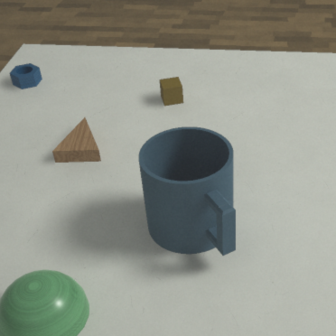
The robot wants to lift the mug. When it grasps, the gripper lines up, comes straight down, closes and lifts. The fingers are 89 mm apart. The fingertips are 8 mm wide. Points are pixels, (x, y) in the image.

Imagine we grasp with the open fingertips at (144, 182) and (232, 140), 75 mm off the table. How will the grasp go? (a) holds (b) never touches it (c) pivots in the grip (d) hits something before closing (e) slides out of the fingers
a
